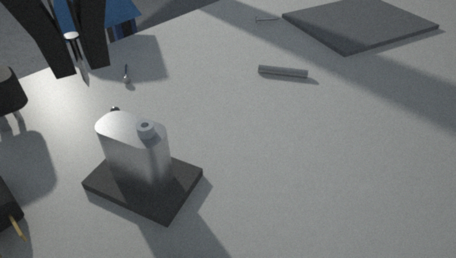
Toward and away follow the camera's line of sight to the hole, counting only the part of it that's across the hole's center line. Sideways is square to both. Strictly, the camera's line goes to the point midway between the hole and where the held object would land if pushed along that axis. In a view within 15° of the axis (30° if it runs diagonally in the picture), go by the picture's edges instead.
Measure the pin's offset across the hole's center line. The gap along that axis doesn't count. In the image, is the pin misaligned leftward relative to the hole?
Yes
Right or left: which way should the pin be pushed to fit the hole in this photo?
It should be pushed to the right.
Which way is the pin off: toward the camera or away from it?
Away from the camera, 31.0 mm.
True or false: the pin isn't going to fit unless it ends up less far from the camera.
True
